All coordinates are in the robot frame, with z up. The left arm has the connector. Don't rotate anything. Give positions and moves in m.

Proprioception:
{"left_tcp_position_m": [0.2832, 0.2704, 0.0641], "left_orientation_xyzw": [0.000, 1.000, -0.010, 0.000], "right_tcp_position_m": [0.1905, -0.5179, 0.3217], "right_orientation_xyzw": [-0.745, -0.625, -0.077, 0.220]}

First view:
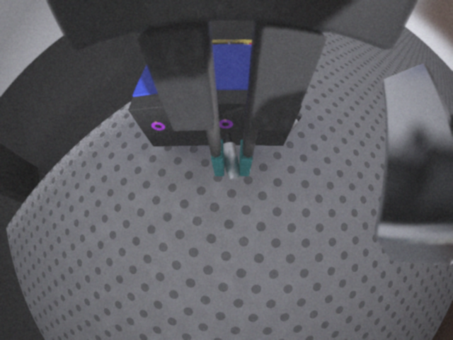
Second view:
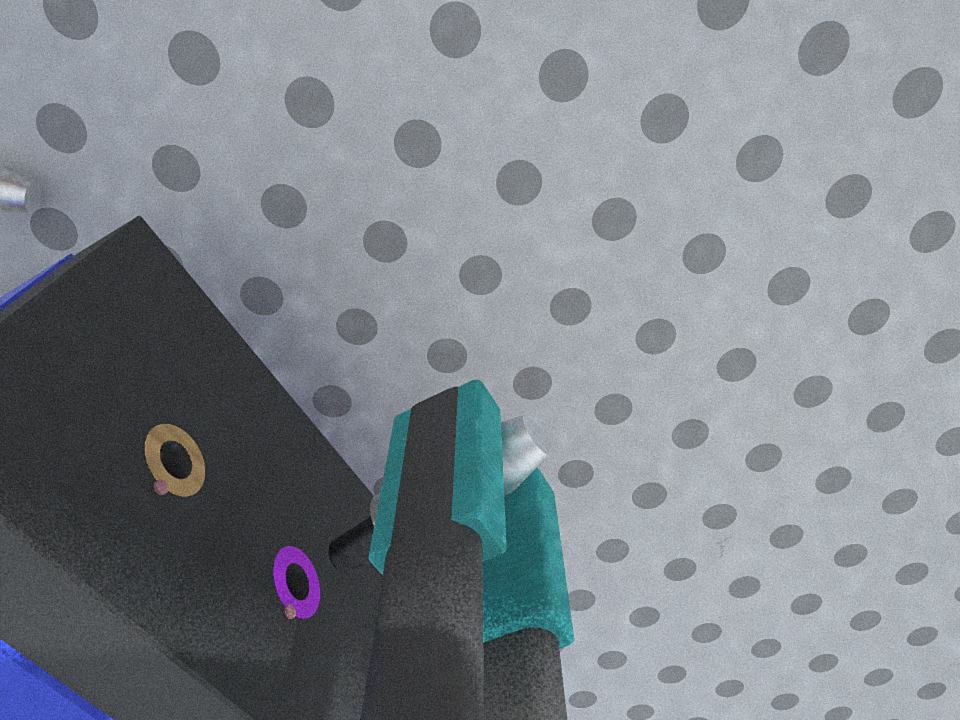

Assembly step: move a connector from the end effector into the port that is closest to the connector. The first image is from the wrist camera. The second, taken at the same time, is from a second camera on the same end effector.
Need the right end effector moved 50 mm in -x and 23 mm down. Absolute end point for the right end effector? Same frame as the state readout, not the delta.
[0.1405, -0.5179, 0.2987]
